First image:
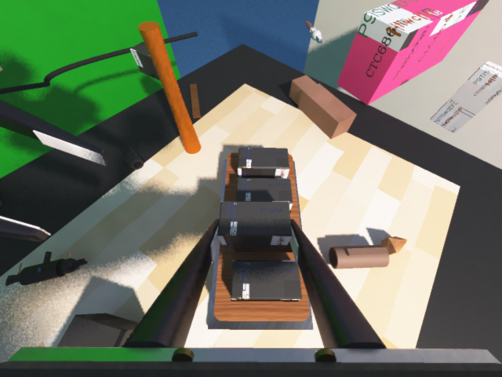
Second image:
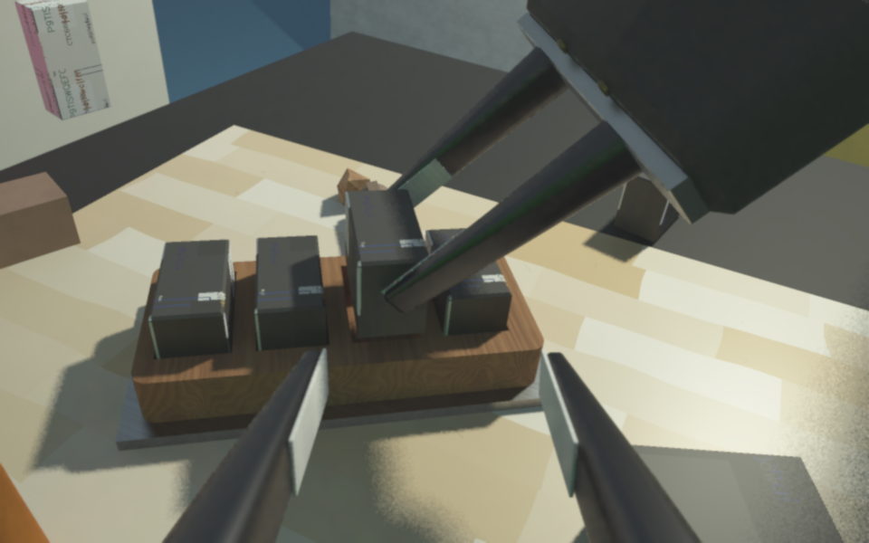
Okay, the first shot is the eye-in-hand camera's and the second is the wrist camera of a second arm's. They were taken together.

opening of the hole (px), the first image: (263, 236)
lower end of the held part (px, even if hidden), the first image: (254, 233)
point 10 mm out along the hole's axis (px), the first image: (264, 232)
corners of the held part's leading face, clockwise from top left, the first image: (227, 220), (281, 220), (283, 247), (225, 247)
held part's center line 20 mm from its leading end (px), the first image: (254, 224)
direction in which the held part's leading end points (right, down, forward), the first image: [0.00, 0.48, 0.88]
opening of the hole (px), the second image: (378, 299)
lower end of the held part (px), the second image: (382, 296)
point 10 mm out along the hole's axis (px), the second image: (379, 278)
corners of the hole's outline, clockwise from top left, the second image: (340, 265), (401, 262), (422, 337), (352, 343)
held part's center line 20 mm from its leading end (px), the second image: (384, 251)
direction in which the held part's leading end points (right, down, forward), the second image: [-0.08, 0.79, 0.61]
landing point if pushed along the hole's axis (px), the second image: (382, 311)
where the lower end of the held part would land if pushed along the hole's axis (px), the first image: (254, 236)

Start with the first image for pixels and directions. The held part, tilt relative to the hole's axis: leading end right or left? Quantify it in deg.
1° right

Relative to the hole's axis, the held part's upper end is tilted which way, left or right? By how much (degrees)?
1° left

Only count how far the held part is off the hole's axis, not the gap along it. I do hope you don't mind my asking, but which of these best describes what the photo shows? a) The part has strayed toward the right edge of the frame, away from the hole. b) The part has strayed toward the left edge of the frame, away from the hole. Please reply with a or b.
b

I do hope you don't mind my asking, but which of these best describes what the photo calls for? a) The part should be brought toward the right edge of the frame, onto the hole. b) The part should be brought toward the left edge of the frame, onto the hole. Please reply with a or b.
a

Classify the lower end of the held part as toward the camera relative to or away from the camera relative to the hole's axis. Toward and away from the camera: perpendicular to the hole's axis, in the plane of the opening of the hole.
toward
